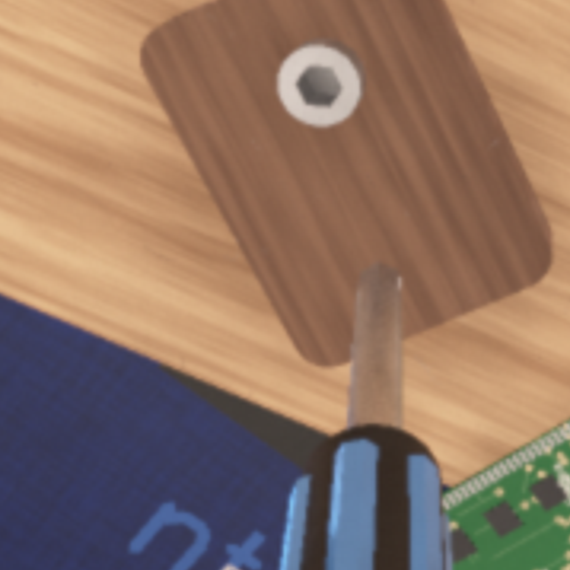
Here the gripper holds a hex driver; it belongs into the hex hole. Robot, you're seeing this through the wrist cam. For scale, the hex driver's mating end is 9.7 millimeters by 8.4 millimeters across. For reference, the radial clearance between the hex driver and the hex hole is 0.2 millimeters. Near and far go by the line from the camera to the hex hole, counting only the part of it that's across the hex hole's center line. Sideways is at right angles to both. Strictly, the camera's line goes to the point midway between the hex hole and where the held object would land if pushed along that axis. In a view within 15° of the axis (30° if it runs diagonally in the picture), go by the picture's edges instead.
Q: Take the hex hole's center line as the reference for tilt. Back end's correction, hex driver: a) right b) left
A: b

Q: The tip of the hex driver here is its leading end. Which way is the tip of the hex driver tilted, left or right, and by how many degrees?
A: Left, 7.1 degrees

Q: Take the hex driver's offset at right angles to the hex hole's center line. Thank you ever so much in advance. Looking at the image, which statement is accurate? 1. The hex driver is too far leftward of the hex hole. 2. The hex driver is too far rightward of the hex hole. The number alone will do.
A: 2

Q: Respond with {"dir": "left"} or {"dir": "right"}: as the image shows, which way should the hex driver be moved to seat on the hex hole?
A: {"dir": "left"}

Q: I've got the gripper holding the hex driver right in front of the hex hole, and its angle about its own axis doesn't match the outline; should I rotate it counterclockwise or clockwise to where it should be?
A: Rotate it 22.4° counterclockwise.

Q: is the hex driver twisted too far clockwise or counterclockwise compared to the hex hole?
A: clockwise

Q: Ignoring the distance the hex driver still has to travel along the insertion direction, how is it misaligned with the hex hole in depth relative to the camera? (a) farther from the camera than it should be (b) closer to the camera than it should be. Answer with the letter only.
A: a

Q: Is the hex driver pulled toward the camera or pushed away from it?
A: pushed
